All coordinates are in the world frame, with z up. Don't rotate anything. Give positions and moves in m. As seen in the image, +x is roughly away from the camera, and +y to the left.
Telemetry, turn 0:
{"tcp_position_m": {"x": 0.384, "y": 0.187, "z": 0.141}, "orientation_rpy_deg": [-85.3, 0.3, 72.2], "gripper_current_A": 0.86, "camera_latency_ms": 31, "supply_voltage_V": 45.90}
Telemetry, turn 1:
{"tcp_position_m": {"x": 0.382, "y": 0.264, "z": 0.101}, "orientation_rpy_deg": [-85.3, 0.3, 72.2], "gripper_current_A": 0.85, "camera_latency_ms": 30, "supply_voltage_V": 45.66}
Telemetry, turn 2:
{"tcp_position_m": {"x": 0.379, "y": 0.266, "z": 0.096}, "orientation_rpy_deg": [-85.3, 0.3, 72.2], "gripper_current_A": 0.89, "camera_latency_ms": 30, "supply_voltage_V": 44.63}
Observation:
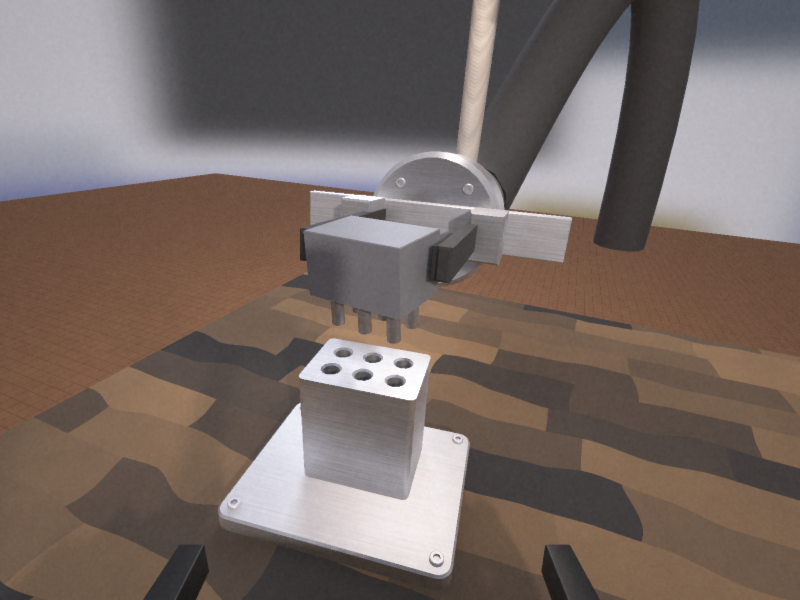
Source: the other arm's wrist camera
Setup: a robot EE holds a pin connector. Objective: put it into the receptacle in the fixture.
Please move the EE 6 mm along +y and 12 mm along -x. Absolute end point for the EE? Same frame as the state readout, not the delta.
{"x": 0.367, "y": 0.272, "z": 0.096}
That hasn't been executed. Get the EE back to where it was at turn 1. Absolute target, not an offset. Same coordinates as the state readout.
{"x": 0.382, "y": 0.264, "z": 0.101}
